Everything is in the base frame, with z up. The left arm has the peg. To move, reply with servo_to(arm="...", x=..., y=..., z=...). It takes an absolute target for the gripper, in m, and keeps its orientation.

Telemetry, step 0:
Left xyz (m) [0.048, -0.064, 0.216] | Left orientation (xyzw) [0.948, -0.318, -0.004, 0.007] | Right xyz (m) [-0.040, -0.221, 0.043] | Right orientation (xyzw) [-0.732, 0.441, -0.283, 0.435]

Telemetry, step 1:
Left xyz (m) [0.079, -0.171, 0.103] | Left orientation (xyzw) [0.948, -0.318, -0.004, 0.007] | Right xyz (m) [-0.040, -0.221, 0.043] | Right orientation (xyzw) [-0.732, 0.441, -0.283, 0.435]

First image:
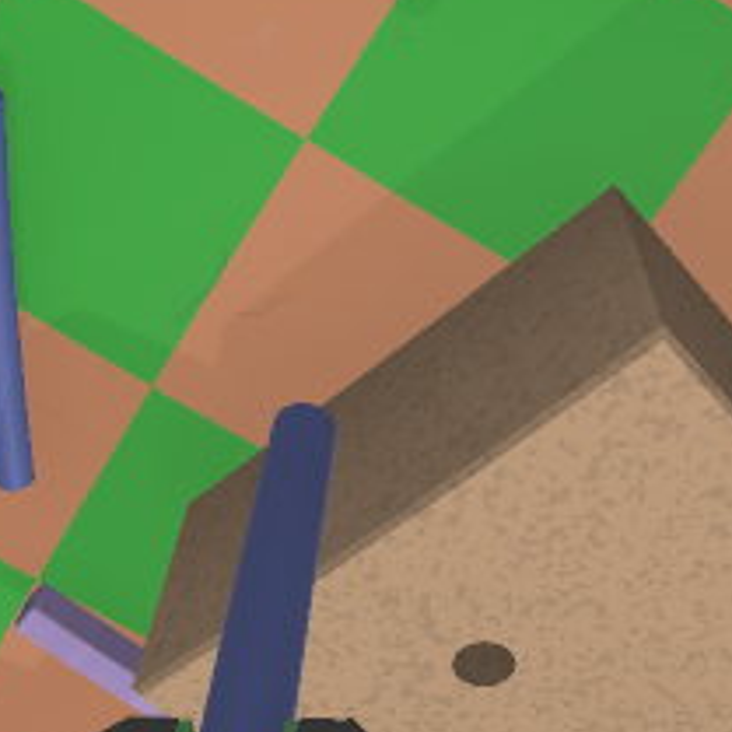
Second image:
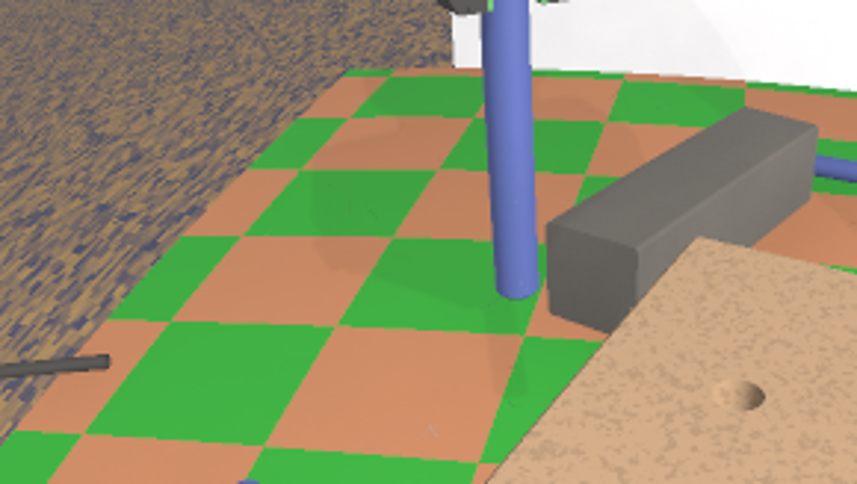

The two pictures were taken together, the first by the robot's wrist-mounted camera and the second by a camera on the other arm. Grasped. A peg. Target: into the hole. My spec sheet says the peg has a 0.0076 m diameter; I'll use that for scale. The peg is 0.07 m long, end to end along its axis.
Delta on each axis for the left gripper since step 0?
[0.031, -0.107, -0.113]
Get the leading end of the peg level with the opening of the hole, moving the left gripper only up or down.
servo_to(arm="left", x=0.079, y=-0.171, z=0.100)
